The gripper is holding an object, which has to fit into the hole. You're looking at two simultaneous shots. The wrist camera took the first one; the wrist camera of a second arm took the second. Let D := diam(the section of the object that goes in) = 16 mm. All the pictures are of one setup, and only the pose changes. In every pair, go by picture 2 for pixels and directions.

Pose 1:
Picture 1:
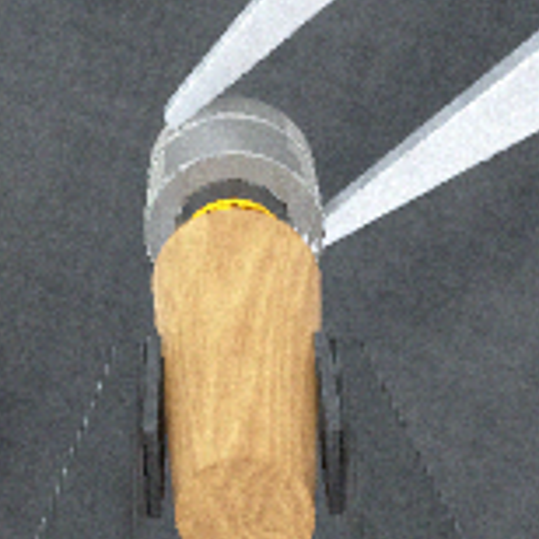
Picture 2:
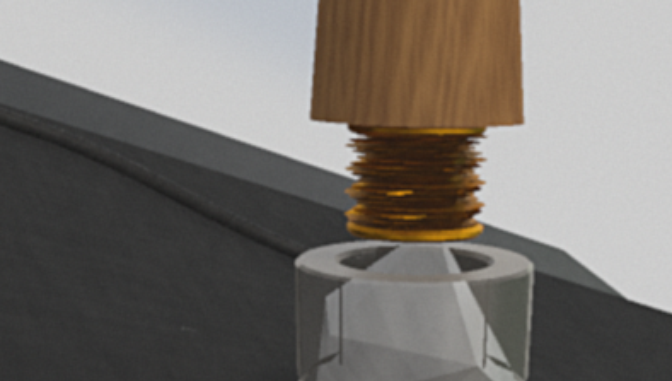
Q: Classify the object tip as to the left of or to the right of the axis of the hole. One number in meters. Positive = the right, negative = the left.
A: 0.0000

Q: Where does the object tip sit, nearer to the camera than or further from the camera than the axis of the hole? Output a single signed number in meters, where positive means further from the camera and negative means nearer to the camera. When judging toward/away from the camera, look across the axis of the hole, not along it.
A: 0.0000

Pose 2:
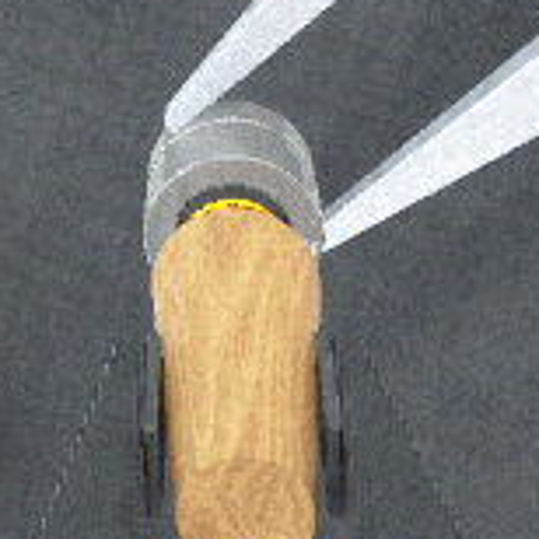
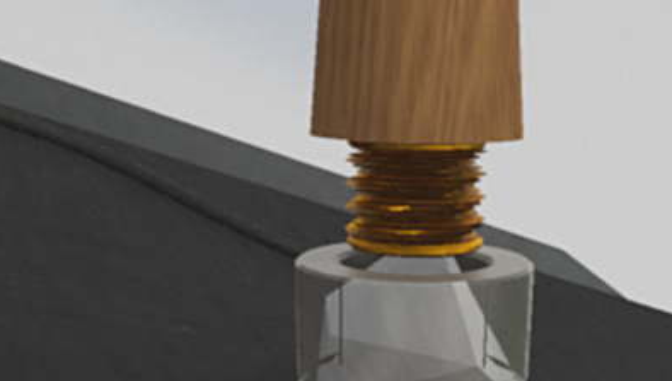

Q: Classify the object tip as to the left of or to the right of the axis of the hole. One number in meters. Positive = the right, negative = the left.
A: 0.0000

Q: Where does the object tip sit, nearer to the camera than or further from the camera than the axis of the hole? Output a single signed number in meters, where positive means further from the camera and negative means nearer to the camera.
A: 0.0000

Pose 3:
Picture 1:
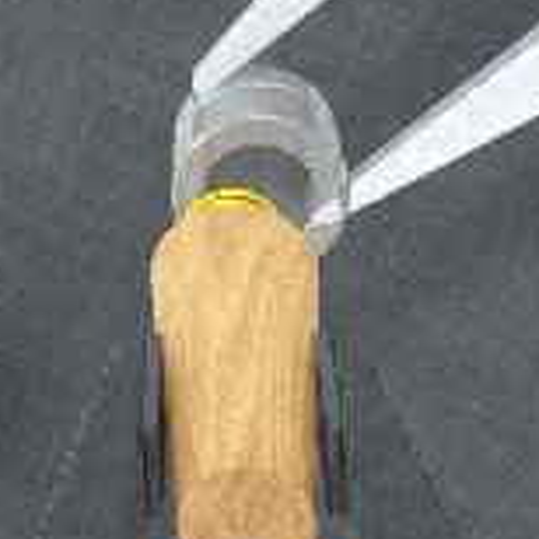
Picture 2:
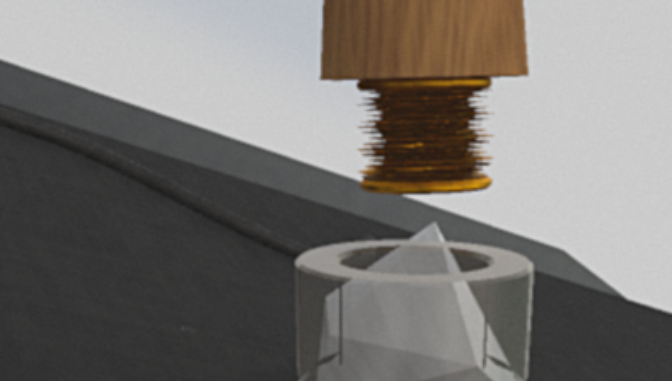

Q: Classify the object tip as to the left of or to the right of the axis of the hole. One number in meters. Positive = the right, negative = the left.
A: 0.0012

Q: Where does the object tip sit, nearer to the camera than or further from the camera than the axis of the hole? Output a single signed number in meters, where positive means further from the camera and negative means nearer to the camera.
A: 0.0047

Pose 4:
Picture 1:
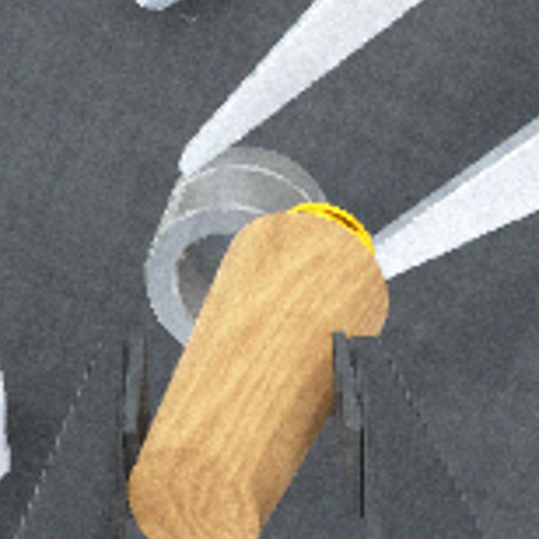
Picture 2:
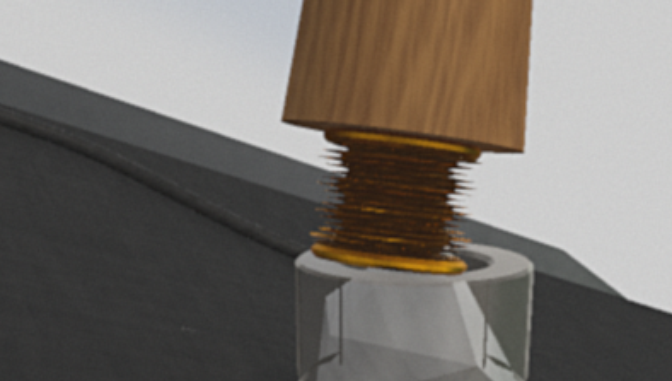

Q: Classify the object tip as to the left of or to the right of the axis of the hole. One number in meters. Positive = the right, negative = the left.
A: -0.0028

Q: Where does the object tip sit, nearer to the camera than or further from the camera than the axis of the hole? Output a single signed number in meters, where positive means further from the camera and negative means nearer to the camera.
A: -0.0160
